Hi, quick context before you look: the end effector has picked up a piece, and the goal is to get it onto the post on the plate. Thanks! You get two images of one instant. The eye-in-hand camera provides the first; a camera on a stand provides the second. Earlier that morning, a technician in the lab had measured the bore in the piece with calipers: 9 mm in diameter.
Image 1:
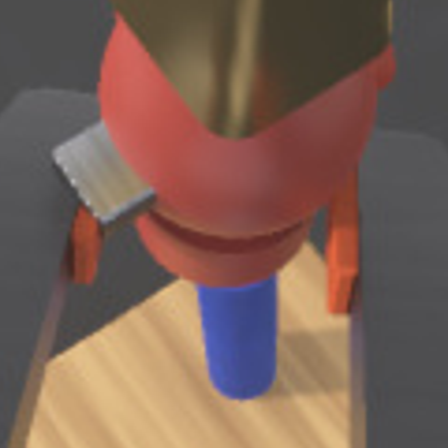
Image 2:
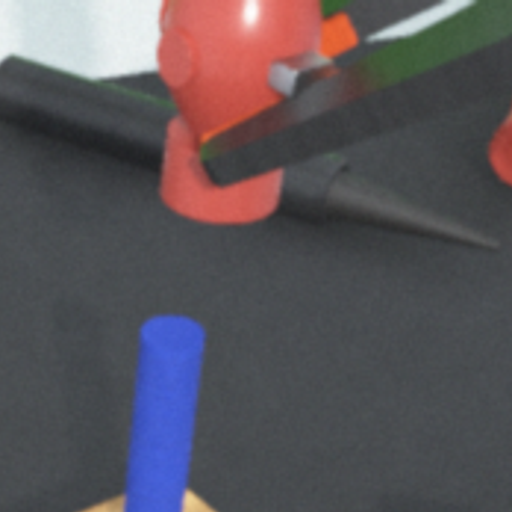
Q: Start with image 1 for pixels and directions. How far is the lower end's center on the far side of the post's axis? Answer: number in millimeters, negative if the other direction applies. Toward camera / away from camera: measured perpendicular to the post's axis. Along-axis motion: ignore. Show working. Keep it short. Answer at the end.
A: Image 1: lower end at (223, 204), post at (235, 250)
Image 2: lower end at (218, 197), post at (172, 333)
Let g be the gap along the axis, d the offset away from image 1's camera, and s the offset to the right in image 1
s ≈ -0.8 mm
In image 1 it looks 3.8 mm out along the axis: 0.36 g + 0.93 d + 0.01 s = 3.8
In image 2 it looks 17.2 mm out along the axis: 0.83 g - 0.09 d + 0.55 s = 17.2
Solving: g = 20.8 mm, d = -4.0 mm
Answer: -4.0
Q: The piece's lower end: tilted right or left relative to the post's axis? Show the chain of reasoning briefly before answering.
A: Lower end at (223, 204)
30 mm back along its center line: (246, 30)
If it were straight, that would be at (210, 18)
The difference has a component of 34.8 px right
At about 16.07 px/mm, that's 34.8 / 16.07 = 2.2 mm
Its upper end leans asin(2.2 / 30) = 4° that way, so its lower end points left
Answer: Left
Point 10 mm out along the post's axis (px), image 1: (233, 211)
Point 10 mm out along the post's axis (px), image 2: (179, 268)
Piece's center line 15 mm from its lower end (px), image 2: (234, 83)
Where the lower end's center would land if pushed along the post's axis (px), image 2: (202, 336)
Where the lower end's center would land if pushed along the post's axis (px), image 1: (229, 288)
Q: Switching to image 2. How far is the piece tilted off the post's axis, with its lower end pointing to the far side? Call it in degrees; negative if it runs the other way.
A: -4
